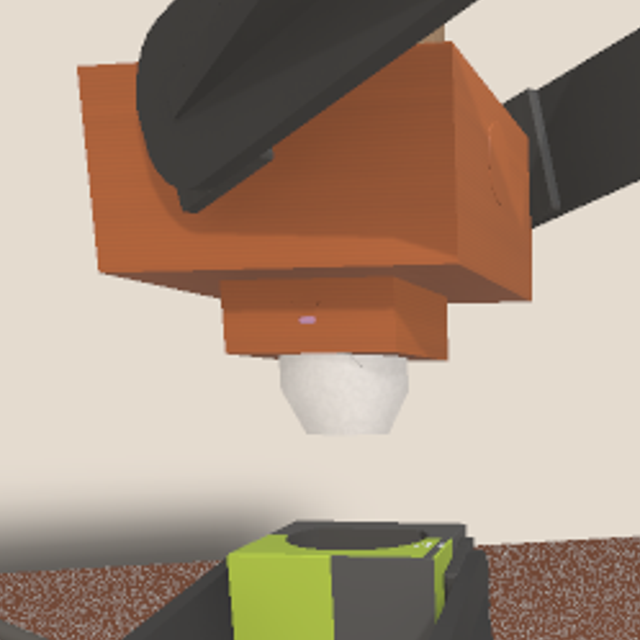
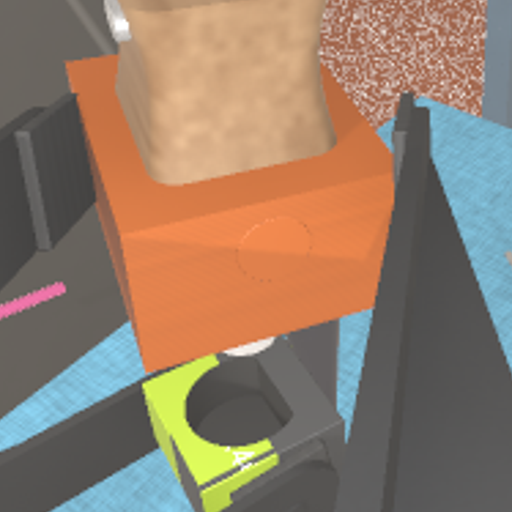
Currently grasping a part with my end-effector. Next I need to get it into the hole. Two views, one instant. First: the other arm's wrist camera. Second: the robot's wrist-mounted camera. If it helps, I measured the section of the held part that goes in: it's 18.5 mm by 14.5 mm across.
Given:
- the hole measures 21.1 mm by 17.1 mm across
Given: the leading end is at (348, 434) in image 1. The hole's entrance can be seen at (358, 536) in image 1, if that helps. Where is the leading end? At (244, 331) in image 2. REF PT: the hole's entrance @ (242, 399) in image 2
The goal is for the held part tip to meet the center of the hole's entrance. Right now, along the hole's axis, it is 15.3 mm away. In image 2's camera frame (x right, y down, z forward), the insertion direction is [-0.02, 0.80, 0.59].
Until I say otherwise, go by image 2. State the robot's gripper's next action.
Swing the part's tail end 2.2° to the left, pivoting on its leading end. Roll it 8.4° anticlockwise, as seen from its tail end. Move the part 2 mm to the left and 2 mm toward the viewer. Then guide it straight in.
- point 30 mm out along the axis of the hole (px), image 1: (348, 333)
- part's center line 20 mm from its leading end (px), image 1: (340, 296)
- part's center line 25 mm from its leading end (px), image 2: (233, 220)
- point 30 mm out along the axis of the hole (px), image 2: (222, 282)
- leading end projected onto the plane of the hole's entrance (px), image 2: (252, 387)
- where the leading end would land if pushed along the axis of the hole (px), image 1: (353, 533)

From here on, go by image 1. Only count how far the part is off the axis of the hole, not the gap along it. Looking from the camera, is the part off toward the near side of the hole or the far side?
Far side

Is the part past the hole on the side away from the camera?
Yes
